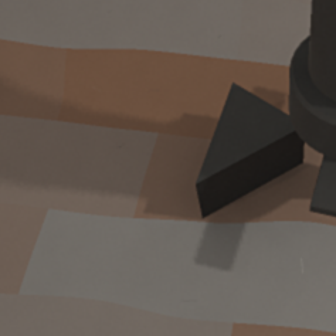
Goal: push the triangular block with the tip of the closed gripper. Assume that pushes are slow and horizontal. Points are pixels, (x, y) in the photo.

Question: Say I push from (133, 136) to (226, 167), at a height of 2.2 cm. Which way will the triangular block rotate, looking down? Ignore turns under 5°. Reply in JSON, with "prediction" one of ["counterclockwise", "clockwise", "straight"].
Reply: {"prediction": "counterclockwise"}
